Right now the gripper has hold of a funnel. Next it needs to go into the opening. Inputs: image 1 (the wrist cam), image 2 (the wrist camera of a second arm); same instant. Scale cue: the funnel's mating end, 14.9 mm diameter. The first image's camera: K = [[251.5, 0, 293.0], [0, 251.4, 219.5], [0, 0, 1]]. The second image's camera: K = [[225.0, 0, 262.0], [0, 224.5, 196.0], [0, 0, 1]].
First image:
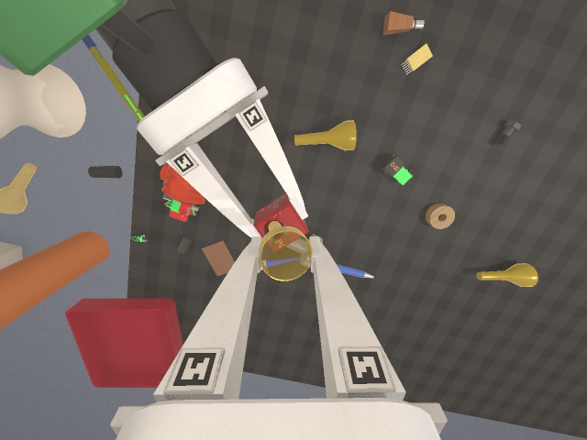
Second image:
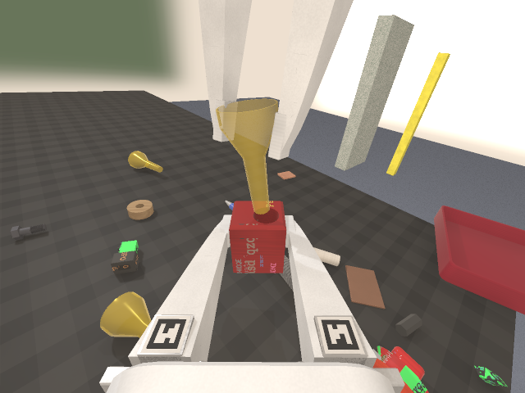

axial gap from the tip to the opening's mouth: 0.0091 m
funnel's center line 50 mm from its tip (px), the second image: (252, 146)
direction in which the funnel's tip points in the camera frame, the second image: [0.11, 0.84, 0.53]
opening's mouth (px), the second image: (266, 215)
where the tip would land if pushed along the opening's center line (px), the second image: (261, 218)
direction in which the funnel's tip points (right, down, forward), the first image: [-0.18, -0.24, 0.96]
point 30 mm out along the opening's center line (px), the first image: (274, 240)
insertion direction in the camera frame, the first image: [-0.08, -0.29, 0.95]
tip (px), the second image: (261, 209)

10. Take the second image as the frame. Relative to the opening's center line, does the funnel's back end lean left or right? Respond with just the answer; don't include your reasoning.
left

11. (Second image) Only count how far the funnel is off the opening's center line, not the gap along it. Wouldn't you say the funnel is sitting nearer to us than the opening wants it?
Yes

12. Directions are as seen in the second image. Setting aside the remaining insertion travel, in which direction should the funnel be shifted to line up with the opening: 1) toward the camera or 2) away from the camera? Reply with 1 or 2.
2
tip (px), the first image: (274, 226)
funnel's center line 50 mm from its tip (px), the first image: (281, 244)

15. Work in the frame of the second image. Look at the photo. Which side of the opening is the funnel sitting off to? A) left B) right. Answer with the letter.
A

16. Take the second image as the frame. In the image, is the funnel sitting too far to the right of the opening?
No
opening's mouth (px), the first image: (274, 229)
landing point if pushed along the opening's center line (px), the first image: (274, 224)
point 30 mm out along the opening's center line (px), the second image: (266, 182)

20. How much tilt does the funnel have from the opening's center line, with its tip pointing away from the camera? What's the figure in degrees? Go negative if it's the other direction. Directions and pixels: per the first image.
3.1

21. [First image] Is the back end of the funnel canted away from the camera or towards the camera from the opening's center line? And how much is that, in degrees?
towards, 3.1 degrees

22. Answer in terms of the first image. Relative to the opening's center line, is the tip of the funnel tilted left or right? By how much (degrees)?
left, 6.0 degrees

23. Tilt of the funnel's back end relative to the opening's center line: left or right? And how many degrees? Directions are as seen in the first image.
right, 6.0 degrees
